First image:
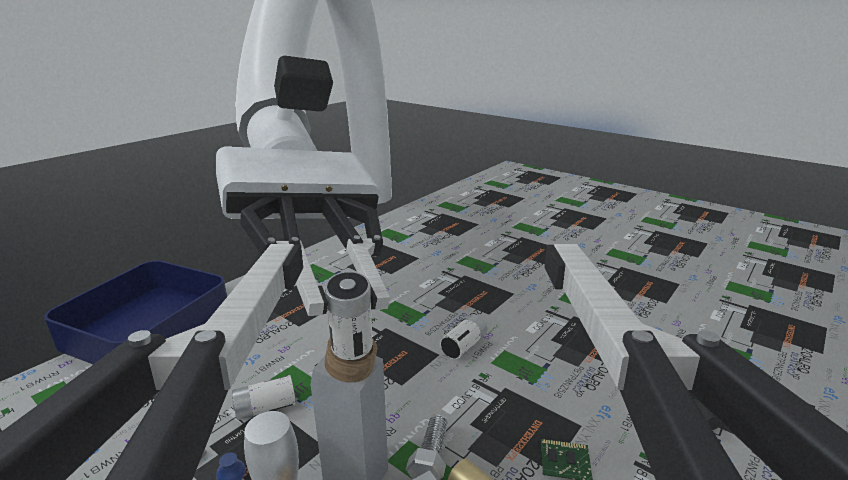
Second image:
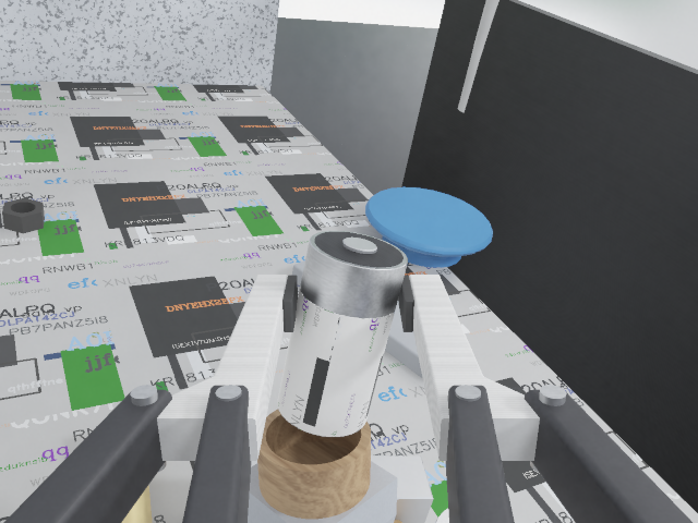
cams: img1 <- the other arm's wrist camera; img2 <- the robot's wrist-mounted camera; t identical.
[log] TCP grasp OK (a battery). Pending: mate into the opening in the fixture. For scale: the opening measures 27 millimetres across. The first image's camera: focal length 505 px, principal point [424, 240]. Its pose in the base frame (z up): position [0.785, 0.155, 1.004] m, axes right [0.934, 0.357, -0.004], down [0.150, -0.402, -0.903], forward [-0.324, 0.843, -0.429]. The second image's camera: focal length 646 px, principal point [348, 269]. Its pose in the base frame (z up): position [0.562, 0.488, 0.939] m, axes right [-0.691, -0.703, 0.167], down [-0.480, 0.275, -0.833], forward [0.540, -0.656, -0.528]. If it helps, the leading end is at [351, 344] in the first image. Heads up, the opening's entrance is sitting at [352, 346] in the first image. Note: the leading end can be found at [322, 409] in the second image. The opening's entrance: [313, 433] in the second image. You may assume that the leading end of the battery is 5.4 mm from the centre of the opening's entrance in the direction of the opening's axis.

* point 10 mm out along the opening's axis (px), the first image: [354, 334]
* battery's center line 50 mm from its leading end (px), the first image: [347, 285]
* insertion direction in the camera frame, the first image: [-0.21, 0.84, 0.49]
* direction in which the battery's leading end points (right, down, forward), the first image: [-0.03, 0.81, 0.59]
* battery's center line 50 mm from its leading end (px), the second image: [359, 248]
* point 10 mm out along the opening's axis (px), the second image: [313, 403]
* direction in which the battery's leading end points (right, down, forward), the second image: [-0.21, 0.91, 0.36]
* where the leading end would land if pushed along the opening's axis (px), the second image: [322, 424]
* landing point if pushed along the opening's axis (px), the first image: [350, 350]
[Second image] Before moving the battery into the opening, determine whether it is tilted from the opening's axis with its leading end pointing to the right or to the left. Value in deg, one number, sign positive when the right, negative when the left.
-11.9
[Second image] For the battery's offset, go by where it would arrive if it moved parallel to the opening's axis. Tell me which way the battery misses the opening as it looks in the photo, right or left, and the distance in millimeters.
Right, 2.5 millimeters
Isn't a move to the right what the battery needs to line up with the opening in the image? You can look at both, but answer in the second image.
No
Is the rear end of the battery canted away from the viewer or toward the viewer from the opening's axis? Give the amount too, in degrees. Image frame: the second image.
away, 0.6°
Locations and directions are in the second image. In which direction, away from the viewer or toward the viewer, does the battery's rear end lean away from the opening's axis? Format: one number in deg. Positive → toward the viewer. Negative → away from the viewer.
-0.6
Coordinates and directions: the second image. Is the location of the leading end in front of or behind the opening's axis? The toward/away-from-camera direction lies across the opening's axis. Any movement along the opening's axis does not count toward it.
behind
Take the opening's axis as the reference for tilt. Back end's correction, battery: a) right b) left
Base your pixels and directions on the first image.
a
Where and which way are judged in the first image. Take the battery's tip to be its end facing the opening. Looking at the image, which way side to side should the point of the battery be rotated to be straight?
Left
